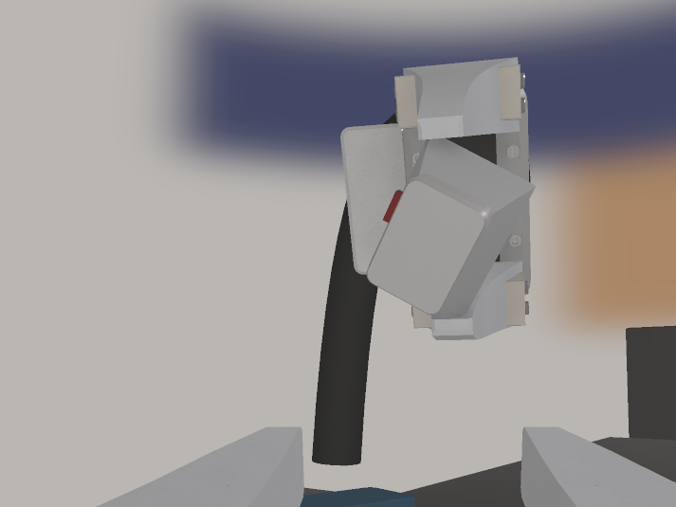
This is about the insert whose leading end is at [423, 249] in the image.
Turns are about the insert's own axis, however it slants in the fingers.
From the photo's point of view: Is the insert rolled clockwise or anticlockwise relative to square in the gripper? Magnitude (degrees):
30 degrees clockwise
